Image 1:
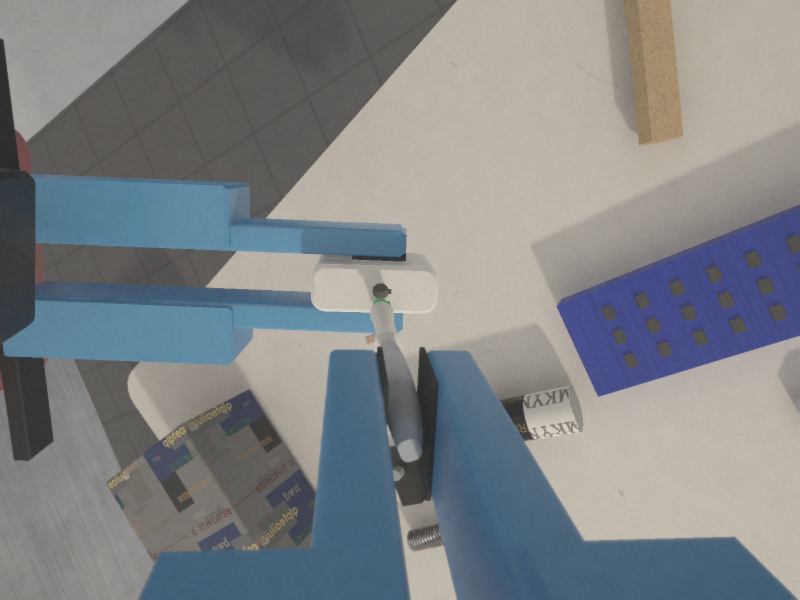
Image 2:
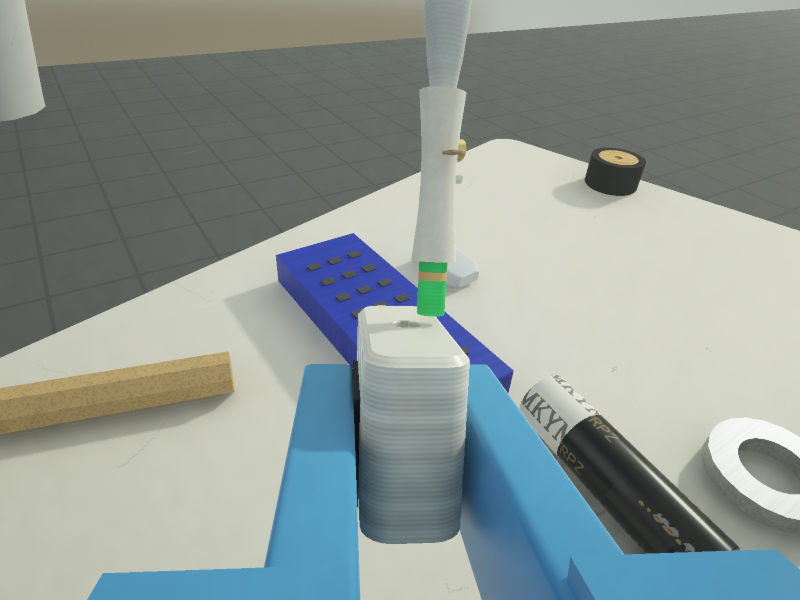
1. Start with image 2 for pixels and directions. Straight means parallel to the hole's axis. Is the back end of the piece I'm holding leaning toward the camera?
No.
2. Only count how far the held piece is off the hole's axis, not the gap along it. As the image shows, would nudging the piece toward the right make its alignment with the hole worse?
Yes
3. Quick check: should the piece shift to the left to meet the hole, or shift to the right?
It should shift to the left.
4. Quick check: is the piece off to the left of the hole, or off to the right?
It's off to the right.
